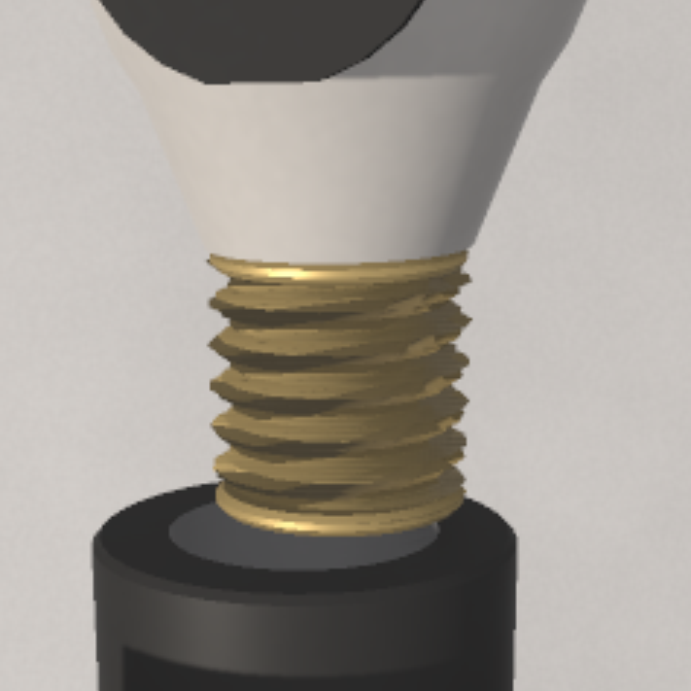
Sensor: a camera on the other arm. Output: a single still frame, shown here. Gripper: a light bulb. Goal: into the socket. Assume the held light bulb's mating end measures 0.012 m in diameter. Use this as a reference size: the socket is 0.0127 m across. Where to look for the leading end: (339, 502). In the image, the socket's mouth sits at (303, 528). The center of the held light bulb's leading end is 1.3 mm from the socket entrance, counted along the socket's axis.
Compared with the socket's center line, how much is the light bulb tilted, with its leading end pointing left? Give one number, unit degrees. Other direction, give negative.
0
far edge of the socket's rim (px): (304, 492)
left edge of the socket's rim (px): (169, 529)
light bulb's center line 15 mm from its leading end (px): (338, 175)
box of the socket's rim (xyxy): [169, 492, 438, 569]
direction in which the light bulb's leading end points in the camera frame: [0.03, 0.95, 0.30]
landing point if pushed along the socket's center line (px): (339, 528)
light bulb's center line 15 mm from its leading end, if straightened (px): (338, 175)
